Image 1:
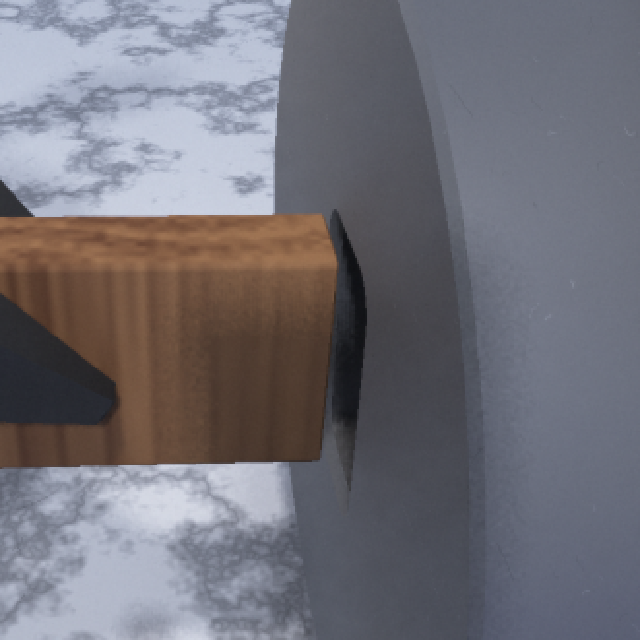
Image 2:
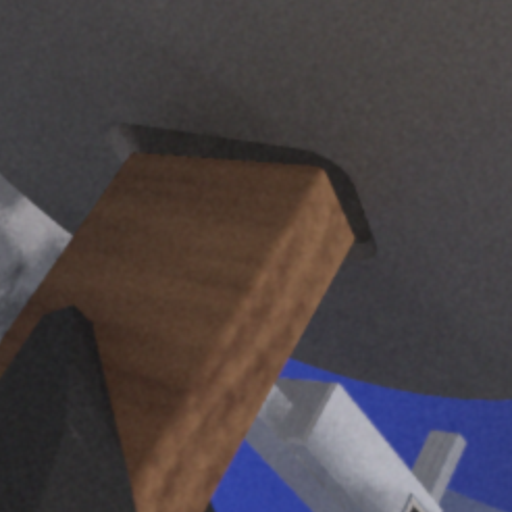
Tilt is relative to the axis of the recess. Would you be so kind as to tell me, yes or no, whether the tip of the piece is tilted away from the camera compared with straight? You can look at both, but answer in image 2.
Yes
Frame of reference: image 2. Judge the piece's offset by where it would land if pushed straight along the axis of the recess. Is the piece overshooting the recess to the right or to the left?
right
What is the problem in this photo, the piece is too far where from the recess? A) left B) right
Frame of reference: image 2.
B
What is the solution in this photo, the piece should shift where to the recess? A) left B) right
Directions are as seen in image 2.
A
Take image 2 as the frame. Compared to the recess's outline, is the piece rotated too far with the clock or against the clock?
against
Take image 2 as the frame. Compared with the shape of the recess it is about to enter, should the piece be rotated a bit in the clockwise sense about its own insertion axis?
Yes
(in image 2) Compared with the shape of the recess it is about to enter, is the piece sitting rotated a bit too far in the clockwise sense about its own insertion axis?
No
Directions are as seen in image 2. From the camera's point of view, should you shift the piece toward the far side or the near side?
The far side
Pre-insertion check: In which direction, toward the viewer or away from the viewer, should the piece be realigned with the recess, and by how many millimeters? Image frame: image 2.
Away from the viewer, 5 mm
